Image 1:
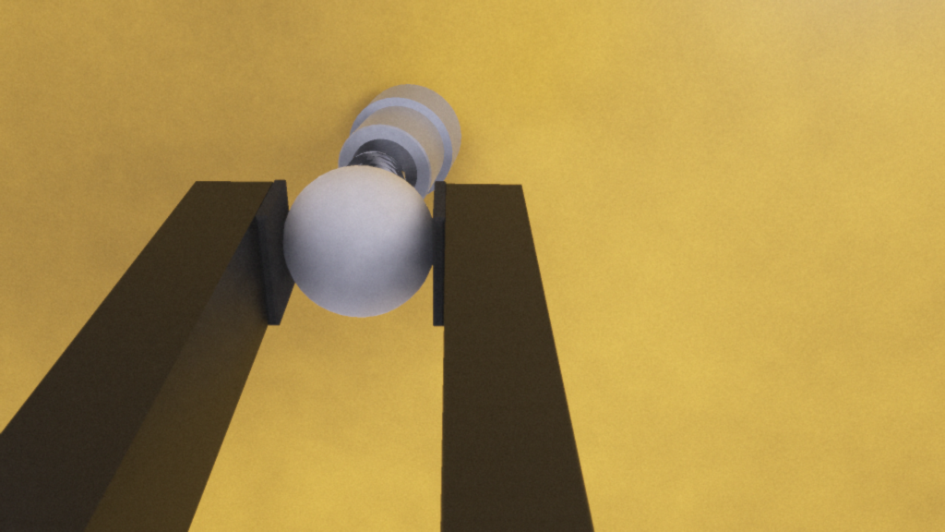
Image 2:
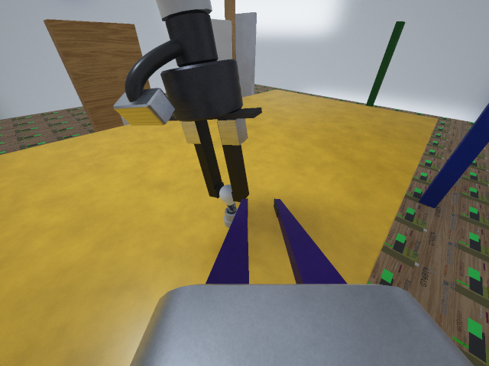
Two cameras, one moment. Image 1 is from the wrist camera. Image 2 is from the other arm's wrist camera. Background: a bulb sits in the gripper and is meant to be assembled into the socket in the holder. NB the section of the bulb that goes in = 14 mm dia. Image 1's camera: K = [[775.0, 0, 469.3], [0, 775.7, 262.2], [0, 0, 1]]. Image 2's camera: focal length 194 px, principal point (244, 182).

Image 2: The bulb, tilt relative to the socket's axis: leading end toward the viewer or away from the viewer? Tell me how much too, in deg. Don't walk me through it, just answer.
6 deg toward
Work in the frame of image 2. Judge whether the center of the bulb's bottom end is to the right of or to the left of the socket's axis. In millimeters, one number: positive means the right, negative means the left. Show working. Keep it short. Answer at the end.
Leading end at (232, 209), socket at (231, 210)
Gap along the axis ≈ 3.0 mm
Pushed straight in, it lands at (232, 210)
Its miss has a component of 0.9 px to the right
Scale that way ≈ 0.62 px/mm
Offset = 0.9 / 0.62 = 1.5 mm
So: 1.5
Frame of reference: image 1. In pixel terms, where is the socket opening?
(384, 171)
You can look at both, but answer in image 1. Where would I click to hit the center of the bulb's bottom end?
(375, 179)
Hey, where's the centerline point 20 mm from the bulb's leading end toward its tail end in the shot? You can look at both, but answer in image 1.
(366, 217)
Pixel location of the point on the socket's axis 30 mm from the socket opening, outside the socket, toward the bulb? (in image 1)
(343, 227)
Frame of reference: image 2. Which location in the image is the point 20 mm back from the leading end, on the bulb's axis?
(229, 199)
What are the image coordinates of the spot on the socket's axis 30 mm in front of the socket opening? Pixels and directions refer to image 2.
(230, 196)
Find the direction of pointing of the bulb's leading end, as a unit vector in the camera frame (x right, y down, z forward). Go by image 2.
[0.15, 0.85, 0.51]
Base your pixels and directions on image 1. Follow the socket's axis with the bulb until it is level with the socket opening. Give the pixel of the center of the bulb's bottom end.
(378, 174)
